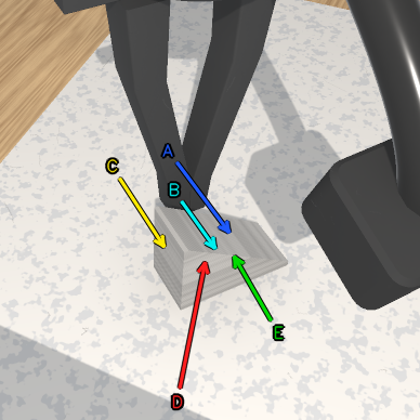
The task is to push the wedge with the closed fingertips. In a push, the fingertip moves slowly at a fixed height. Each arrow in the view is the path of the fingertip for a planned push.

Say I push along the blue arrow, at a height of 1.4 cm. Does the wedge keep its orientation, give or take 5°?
No.

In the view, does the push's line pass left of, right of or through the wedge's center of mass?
Right of it

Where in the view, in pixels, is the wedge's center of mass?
(207, 253)
